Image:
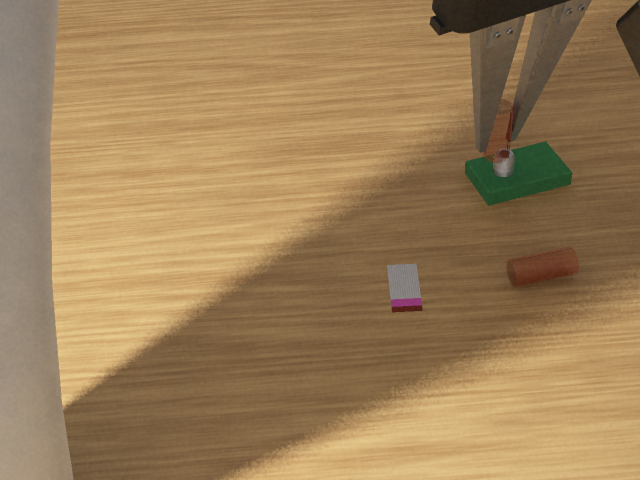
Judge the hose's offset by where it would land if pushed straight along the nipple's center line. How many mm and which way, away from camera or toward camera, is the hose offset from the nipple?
4.3 mm toward the camera.
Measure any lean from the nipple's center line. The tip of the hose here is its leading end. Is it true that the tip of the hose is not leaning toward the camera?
Yes
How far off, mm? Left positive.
5.4 mm
